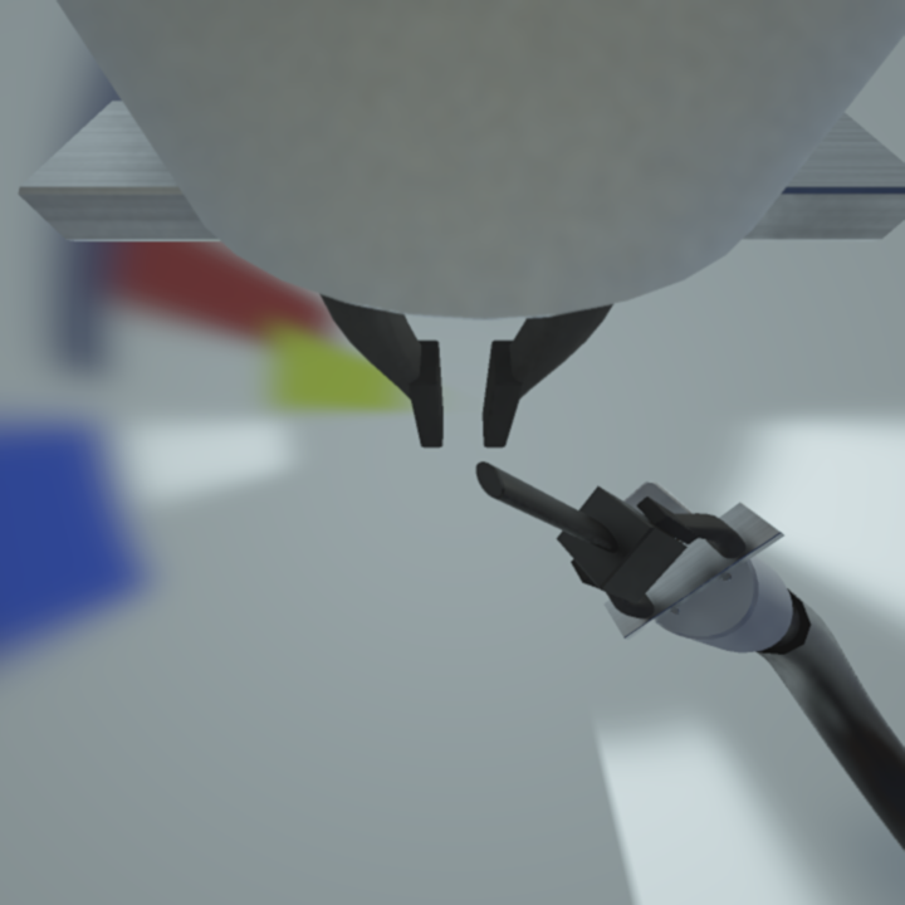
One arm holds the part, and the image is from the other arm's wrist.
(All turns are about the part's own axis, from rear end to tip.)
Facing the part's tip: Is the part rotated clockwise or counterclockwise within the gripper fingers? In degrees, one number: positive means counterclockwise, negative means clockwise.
+11

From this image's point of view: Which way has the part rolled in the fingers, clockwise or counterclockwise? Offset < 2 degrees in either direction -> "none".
Counterclockwise

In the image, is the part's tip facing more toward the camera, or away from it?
Toward

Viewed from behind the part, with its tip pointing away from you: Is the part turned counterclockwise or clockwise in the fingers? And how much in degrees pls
Clockwise, 11 degrees
